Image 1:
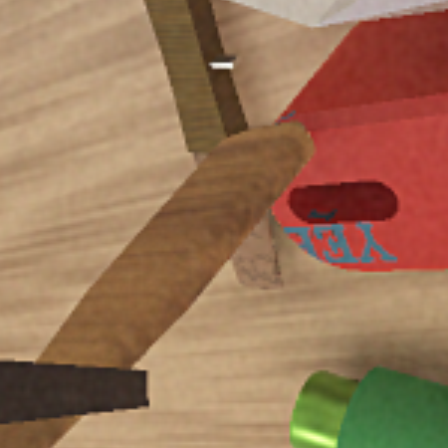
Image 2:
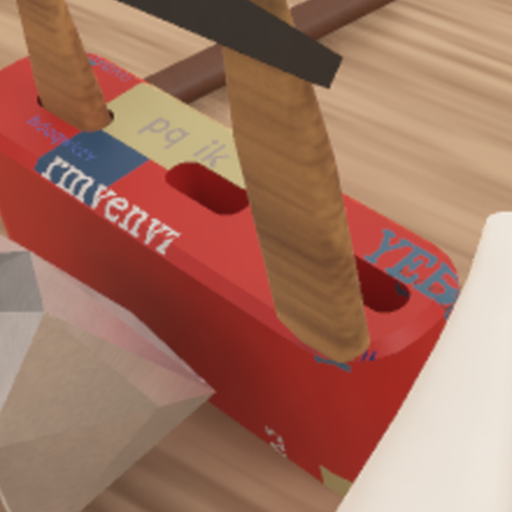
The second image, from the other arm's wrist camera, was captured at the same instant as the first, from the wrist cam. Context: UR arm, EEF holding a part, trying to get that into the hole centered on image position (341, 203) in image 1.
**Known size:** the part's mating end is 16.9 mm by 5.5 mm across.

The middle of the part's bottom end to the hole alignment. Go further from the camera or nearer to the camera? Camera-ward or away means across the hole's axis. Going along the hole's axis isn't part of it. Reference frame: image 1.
Further
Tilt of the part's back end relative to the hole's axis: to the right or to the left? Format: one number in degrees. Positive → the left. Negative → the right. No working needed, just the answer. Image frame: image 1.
1
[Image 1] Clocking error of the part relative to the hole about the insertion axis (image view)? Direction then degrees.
CCW 2 deg
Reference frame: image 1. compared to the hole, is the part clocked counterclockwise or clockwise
counterclockwise
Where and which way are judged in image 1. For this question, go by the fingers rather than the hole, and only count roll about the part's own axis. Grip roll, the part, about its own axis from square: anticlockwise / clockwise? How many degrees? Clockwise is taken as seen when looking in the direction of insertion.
Anticlockwise, 2°
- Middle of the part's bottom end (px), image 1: (277,134)
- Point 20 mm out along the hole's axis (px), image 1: (279,287)
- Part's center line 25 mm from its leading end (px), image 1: (190,235)
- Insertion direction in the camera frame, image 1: [0.55, -0.67, 0.50]
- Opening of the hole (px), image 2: (361,280)
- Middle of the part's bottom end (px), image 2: (326,344)
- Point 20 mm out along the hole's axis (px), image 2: (344,185)
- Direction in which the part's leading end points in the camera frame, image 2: [0.04, 0.77, 0.64]
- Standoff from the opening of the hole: 0.2 mm
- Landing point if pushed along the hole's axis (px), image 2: (326,345)
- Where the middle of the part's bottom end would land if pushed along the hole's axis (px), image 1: (278,133)
